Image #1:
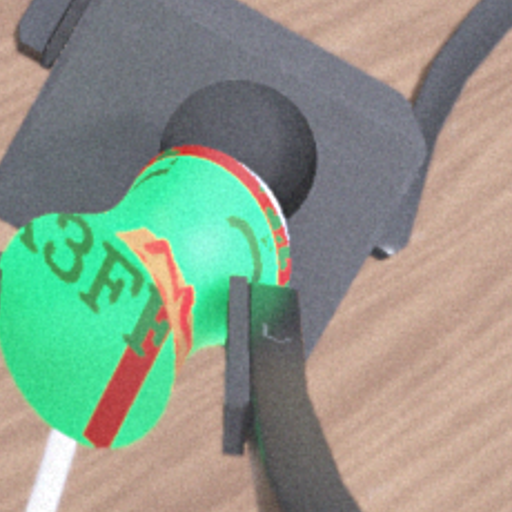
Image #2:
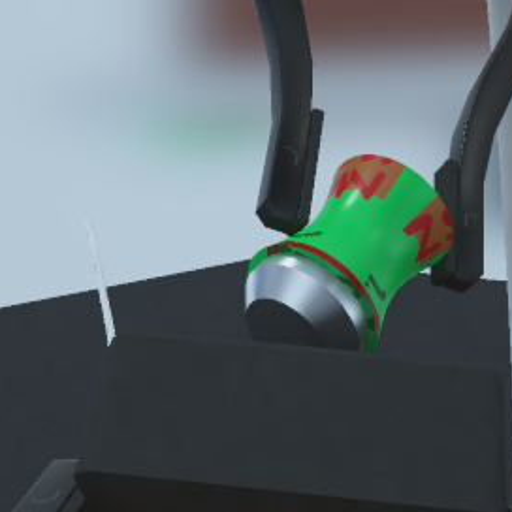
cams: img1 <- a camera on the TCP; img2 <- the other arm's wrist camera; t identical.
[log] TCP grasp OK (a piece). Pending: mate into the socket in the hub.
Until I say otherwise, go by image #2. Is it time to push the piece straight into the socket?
Not yet. Tilt the piece's rear end 27 degrees to the left and 11 degrees nearer to the camera, pivoting on its tip. Move the piece 1.1 mm to the right and 4.1 mm nearer to the camera. Then push it straight in.
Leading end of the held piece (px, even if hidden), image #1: (231, 224)
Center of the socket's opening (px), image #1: (238, 158)
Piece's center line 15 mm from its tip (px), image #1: (157, 275)
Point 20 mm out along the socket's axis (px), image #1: (236, 234)
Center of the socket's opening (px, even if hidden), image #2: (287, 389)
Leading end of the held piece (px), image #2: (285, 337)
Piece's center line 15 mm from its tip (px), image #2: (346, 265)
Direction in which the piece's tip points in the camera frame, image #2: [-0.52, 0.47, -0.72]
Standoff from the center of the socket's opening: 8.5 mm
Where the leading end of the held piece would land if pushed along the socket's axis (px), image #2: (276, 401)
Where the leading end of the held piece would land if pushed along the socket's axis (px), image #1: (232, 192)
